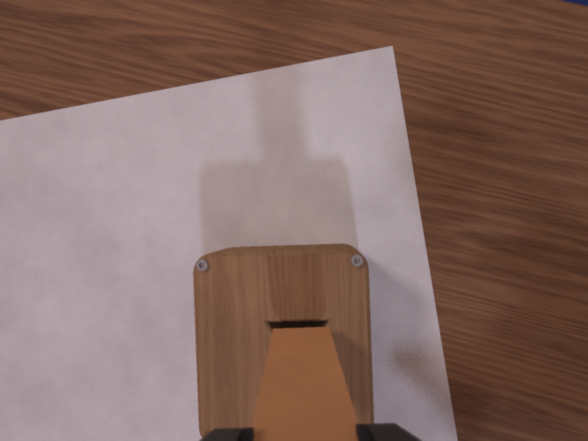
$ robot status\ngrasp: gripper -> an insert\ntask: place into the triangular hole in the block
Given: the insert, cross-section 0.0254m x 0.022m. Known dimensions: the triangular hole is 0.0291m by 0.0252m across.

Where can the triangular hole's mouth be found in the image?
x=298, y=339

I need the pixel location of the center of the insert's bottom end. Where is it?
x=301, y=343

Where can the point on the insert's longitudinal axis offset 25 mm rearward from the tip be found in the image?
x=302, y=361

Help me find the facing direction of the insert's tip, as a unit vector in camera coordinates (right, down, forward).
[0.01, -0.01, 1.00]

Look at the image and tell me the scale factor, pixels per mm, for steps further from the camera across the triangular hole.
2.1

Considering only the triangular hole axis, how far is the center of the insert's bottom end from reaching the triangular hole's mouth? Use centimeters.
0.57 cm

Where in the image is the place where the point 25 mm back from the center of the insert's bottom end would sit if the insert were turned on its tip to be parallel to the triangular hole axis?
x=298, y=361

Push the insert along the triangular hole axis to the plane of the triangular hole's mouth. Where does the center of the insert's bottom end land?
x=302, y=339

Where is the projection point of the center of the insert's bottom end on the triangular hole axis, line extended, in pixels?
x=297, y=342

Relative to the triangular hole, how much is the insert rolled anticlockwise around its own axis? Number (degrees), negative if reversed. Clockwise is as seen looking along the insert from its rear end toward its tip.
0

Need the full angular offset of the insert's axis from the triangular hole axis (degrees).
3
